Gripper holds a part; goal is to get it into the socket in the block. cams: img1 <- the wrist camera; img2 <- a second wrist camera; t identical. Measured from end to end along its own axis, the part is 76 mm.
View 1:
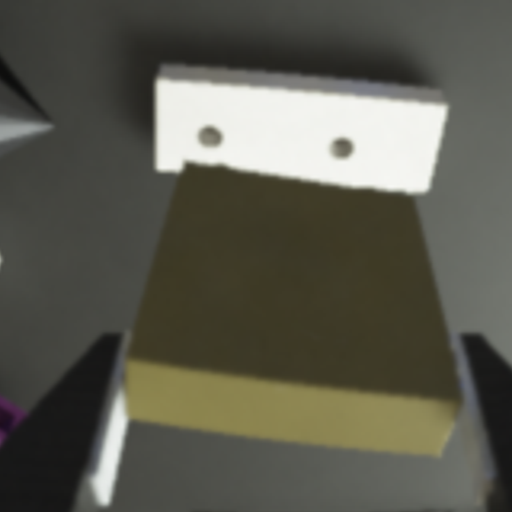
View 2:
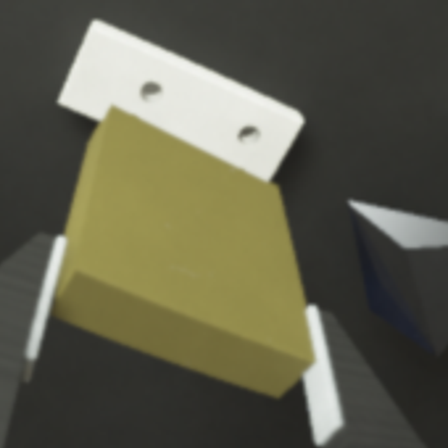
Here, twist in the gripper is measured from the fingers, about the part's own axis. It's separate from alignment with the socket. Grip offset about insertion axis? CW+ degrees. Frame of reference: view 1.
+10°
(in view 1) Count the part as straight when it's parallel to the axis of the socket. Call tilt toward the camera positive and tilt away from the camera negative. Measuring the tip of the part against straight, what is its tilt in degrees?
-5°
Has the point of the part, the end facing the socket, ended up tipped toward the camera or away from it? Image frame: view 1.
Away from it
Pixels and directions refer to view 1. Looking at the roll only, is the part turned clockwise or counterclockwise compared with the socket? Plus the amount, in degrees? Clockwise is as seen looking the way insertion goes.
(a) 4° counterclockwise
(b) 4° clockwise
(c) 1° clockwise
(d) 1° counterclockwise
b
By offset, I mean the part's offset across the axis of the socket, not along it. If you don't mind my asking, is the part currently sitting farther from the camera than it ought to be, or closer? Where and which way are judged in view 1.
closer
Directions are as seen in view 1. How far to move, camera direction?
3.6 mm away from the camera.
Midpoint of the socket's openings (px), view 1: x=276, y=142
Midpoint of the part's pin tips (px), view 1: x=295, y=184
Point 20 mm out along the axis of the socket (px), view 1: x=274, y=183
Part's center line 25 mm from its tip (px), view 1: x=294, y=240
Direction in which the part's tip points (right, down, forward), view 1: [0.01, -0.49, 0.87]
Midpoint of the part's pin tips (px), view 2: x=185, y=149
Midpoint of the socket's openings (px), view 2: x=201, y=114
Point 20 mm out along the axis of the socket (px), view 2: x=204, y=137
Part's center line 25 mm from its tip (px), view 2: x=185, y=196
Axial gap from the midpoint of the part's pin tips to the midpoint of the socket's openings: 25.7 mm
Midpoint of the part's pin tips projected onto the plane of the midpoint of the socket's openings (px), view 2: x=182, y=118
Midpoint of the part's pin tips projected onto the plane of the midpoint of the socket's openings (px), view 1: x=295, y=132
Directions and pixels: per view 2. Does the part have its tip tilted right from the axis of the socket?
Yes
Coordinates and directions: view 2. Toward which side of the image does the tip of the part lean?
Right
